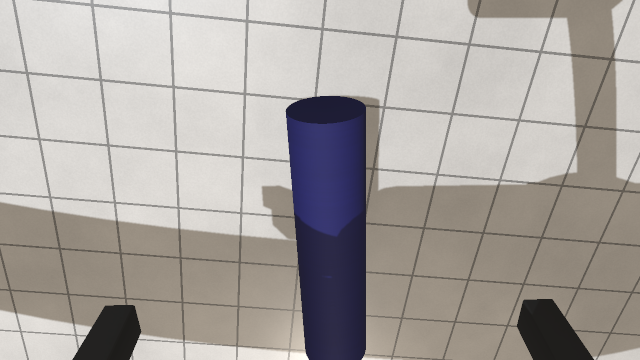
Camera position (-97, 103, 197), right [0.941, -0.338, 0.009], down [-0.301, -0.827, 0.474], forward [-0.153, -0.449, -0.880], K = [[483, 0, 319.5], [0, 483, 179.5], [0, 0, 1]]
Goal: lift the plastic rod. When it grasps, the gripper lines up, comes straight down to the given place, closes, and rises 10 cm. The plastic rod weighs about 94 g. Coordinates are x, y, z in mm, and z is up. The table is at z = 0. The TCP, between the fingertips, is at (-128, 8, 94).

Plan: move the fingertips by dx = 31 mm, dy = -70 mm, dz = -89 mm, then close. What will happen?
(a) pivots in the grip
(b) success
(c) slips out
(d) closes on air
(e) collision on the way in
e
